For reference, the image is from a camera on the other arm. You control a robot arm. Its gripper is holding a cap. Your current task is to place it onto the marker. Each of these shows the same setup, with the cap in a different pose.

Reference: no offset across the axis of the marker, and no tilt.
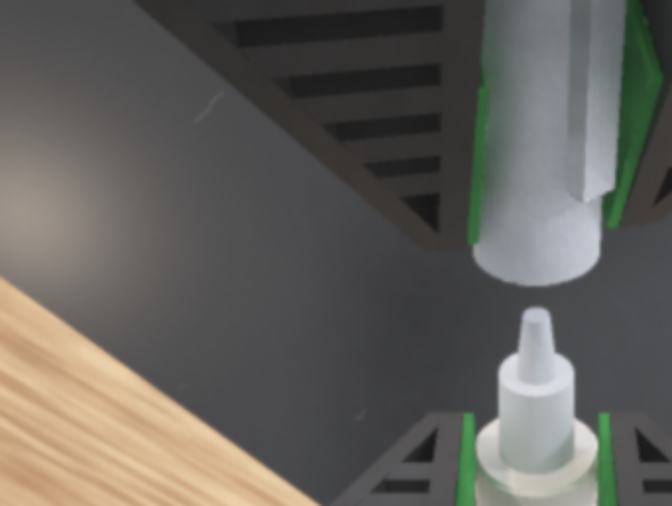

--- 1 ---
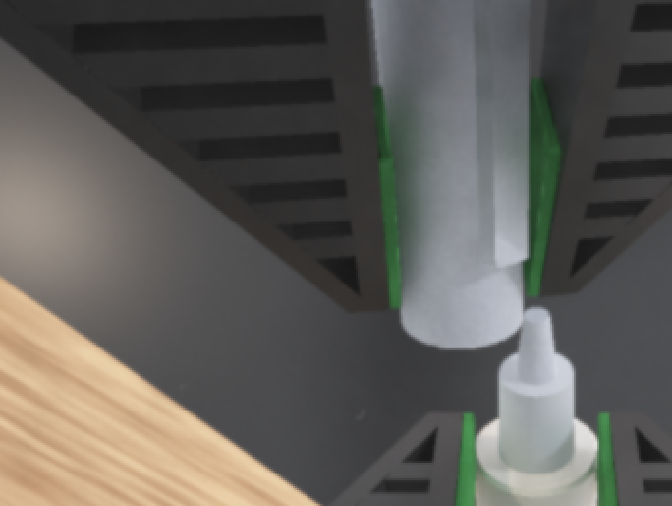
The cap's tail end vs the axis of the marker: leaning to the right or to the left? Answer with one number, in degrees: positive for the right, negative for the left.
+0.9
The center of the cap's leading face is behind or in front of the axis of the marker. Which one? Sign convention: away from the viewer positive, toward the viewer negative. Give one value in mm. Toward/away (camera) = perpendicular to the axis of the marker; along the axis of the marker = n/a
-1
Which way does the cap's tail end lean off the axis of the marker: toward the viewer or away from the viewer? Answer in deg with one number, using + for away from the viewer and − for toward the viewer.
+5.5
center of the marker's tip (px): (536, 315)
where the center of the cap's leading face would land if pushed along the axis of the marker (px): (463, 324)

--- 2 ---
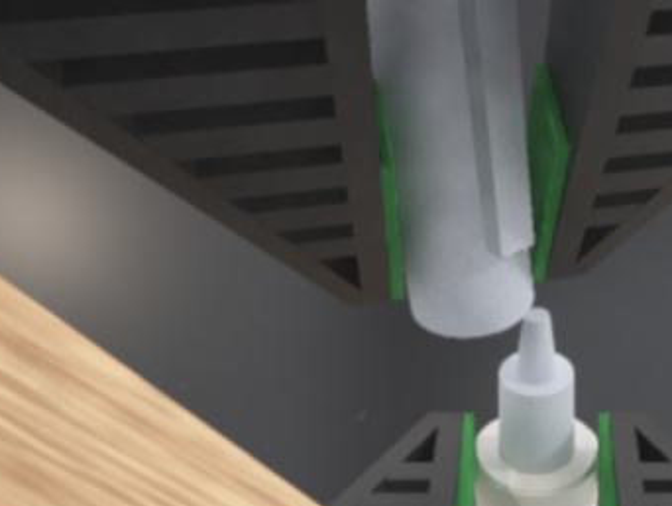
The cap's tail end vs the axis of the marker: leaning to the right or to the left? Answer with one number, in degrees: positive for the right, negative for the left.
-3.7
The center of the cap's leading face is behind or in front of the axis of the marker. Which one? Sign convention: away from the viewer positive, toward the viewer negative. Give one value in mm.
-1
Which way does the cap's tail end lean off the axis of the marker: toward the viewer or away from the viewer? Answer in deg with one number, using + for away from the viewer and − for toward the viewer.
-0.8
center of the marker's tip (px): (536, 315)
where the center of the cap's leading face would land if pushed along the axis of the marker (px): (473, 322)

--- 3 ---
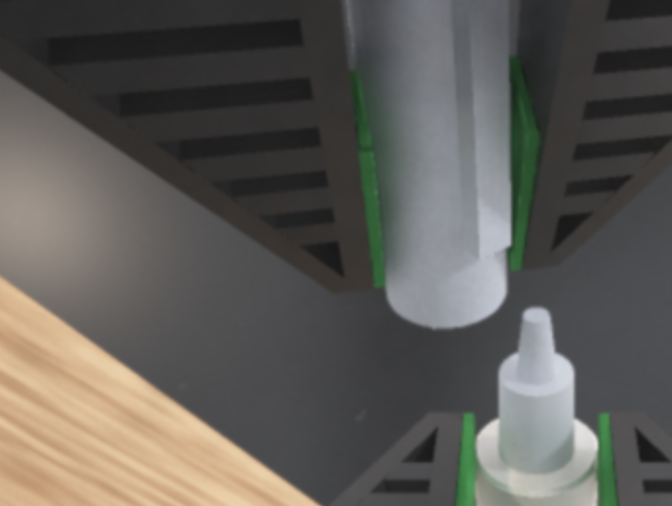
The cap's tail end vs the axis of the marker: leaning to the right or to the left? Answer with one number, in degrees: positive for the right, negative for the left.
+0.4
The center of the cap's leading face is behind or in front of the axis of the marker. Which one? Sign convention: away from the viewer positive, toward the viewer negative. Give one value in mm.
+2
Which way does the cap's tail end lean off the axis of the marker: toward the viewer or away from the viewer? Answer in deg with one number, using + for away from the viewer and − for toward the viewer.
-5.4
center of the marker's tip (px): (536, 315)
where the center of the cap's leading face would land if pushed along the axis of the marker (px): (448, 306)

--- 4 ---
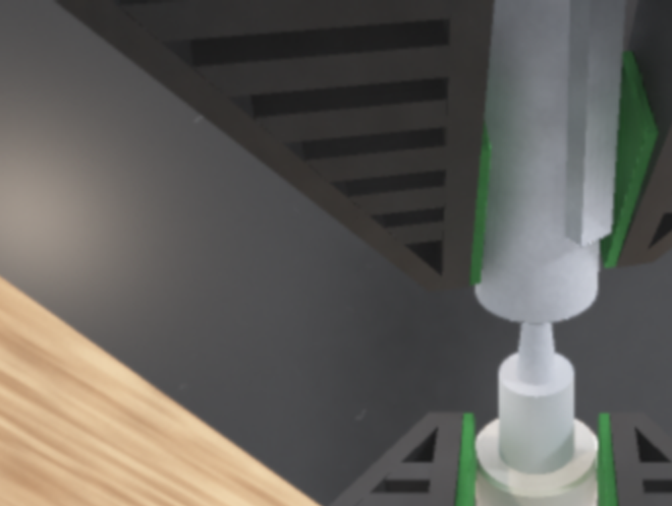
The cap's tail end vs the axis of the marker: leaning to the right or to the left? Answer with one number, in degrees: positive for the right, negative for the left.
0.0
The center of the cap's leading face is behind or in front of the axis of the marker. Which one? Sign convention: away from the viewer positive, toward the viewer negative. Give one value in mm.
0
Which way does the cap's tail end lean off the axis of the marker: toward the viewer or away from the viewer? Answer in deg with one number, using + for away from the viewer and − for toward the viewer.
+0.3
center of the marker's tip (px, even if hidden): (536, 315)
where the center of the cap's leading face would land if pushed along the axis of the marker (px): (536, 314)

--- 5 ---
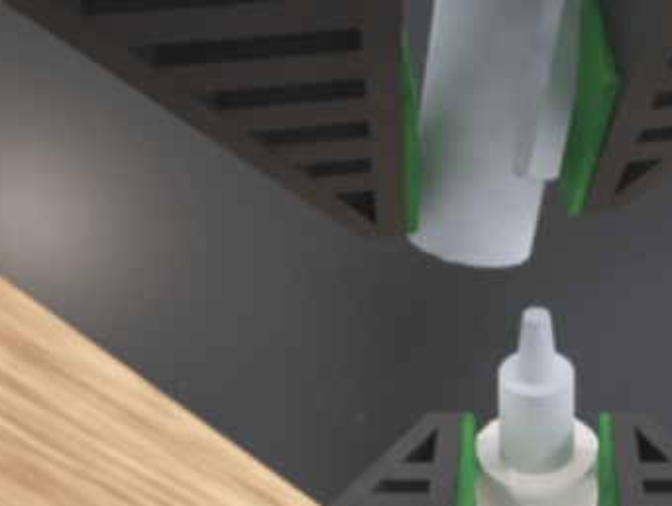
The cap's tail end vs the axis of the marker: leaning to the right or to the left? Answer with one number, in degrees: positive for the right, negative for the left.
+12.4
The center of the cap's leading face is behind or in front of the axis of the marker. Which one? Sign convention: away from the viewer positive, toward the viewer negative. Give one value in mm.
+1
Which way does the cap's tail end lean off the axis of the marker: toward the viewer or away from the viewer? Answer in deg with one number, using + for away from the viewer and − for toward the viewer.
+10.8
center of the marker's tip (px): (536, 315)
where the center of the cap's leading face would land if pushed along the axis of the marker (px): (471, 313)

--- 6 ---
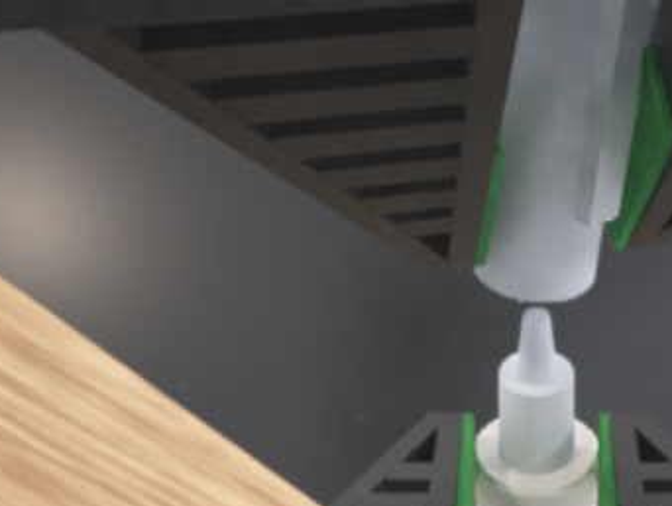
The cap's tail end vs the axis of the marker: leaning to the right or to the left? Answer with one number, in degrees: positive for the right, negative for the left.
+6.0
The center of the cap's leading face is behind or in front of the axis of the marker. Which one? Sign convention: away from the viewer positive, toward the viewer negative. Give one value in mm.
+2
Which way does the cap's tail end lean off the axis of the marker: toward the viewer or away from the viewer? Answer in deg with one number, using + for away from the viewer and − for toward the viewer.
+1.6
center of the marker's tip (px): (536, 315)
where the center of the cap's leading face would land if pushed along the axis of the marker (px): (533, 307)

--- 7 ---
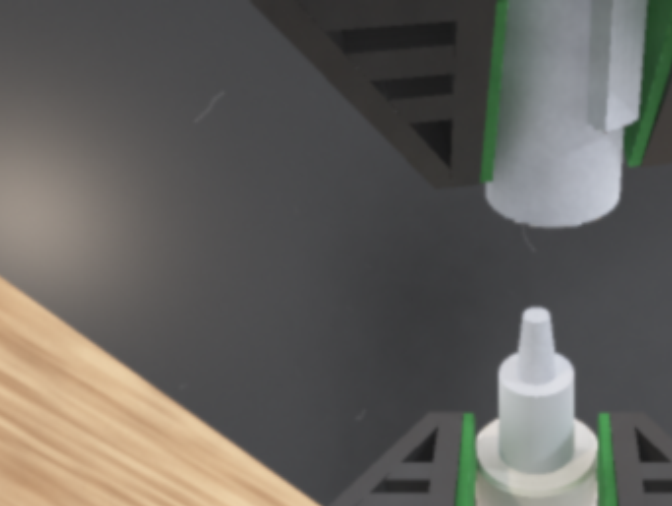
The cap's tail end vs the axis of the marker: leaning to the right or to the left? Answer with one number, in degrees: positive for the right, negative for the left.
0.0
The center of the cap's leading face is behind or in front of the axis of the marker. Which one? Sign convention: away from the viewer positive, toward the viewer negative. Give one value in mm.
-1
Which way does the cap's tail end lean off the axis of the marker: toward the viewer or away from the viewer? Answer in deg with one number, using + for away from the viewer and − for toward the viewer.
0.0
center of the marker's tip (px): (536, 315)
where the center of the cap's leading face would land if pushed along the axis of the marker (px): (551, 318)
